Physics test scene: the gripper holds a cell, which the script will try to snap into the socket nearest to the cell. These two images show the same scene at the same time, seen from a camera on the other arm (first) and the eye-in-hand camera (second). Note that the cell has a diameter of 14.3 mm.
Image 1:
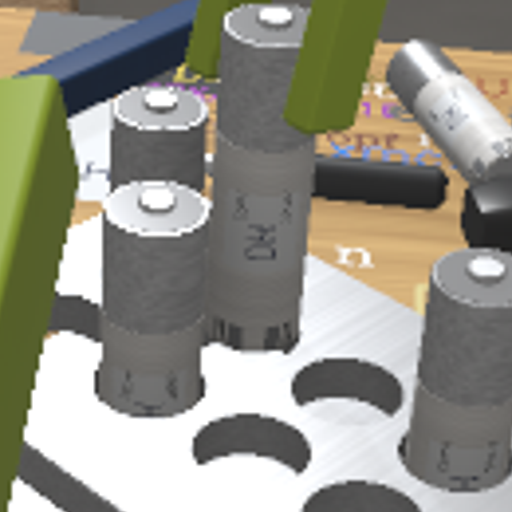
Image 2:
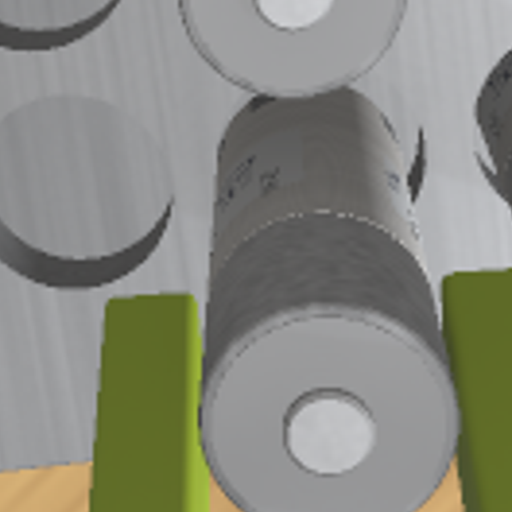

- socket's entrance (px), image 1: (246, 331)
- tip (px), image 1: (250, 326)
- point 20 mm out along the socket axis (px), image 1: (254, 217)
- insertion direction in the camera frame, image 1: [-0.06, 0.91, 0.40]
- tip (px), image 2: (308, 166)
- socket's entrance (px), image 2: (320, 160)
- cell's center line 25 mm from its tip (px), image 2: (316, 273)
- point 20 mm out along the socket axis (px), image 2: (328, 241)
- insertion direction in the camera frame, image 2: [0.09, -0.30, 0.95]
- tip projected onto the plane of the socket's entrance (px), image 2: (308, 161)
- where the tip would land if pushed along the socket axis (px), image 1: (250, 333)
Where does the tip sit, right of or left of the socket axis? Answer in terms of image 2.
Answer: left
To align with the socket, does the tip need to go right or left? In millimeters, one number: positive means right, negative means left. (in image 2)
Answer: +1
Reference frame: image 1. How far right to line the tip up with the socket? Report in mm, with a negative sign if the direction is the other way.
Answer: -1
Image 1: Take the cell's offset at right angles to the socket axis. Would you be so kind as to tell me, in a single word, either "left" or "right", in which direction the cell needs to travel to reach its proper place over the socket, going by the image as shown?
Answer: left
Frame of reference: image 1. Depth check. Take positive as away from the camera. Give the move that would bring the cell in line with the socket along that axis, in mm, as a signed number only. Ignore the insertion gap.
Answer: +1
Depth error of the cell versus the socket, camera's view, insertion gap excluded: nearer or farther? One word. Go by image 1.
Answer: nearer
